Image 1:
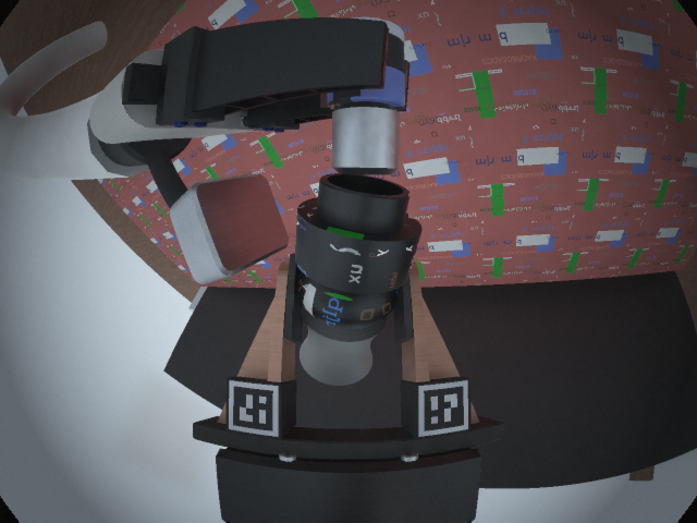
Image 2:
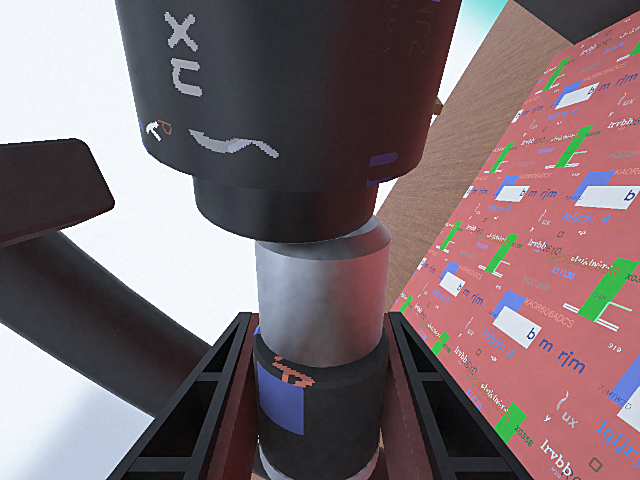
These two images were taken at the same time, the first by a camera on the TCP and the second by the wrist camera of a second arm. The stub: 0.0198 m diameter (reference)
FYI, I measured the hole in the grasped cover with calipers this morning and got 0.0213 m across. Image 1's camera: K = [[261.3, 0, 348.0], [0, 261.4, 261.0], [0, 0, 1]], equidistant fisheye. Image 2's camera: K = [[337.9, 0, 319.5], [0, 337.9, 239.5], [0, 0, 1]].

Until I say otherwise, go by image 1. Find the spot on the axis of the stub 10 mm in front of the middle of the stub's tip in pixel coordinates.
(365, 206)
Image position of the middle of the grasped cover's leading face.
(365, 183)
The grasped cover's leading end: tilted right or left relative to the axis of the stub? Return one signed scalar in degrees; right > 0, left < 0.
8.4
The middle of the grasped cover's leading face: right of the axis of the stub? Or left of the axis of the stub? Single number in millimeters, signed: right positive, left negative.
0
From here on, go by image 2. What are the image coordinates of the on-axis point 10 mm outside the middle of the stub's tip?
(324, 146)
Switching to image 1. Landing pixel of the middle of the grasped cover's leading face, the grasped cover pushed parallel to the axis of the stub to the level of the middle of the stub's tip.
(365, 174)
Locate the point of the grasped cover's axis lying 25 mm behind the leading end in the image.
(352, 261)
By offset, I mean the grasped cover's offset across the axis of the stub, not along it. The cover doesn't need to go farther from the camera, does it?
Yes, it does.
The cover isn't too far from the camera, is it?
No, it isn't.
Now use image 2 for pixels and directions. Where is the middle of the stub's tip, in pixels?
(323, 218)
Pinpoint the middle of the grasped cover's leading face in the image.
(287, 196)
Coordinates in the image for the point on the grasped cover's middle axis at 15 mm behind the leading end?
(291, 85)
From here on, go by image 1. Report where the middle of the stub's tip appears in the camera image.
(365, 173)
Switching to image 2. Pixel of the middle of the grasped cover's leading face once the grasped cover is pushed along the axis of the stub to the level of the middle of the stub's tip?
(287, 213)
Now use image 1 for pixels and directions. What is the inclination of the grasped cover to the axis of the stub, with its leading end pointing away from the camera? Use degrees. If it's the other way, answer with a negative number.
-7.6
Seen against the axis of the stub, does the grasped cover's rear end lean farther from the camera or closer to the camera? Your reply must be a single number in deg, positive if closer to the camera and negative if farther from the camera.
-7.6
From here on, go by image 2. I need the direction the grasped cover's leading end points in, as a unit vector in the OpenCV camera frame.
[-0.09, 0.84, 0.54]
